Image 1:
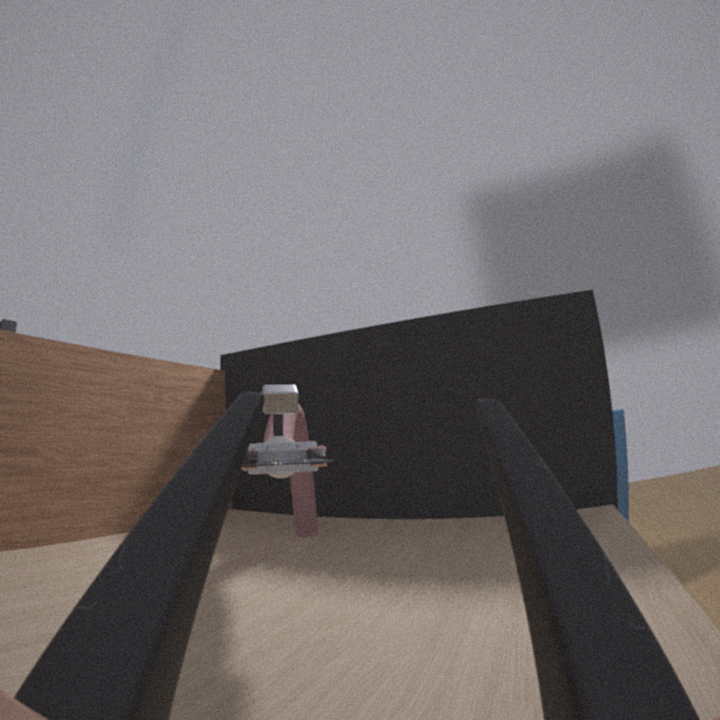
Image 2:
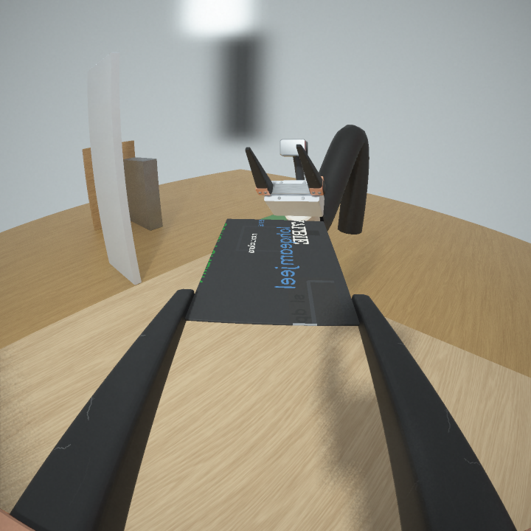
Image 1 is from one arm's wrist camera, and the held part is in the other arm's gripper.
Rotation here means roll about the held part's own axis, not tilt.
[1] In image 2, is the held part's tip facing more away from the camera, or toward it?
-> away
